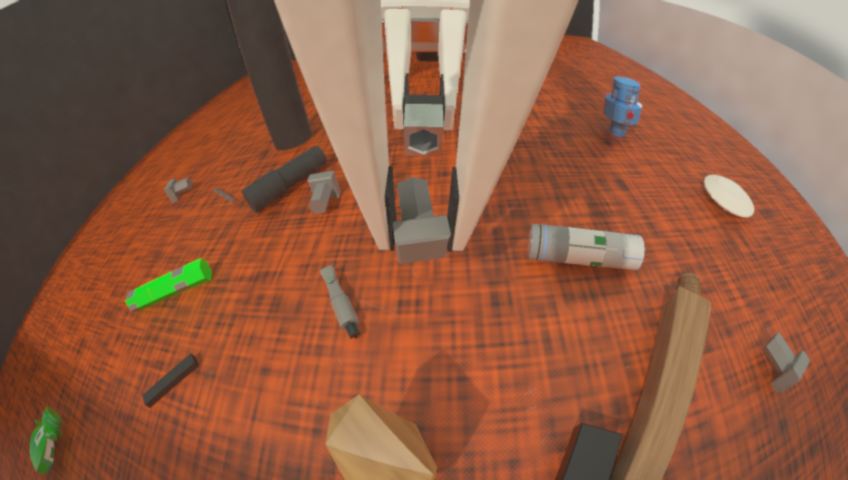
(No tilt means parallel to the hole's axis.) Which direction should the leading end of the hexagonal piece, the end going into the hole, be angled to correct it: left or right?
right
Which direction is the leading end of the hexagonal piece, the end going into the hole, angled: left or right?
left
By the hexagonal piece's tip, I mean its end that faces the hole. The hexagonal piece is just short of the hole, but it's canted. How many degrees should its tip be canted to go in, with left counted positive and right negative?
-9.4°
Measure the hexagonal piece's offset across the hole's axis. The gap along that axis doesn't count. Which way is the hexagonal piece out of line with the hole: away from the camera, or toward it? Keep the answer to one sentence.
It is out of line away from the camera.
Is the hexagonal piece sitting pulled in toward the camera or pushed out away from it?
Pushed out away from the camera, 7.6 mm.
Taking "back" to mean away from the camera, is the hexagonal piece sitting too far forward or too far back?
too far back
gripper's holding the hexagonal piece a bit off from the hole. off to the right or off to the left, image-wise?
to the left
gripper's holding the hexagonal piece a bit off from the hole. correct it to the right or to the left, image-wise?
to the right
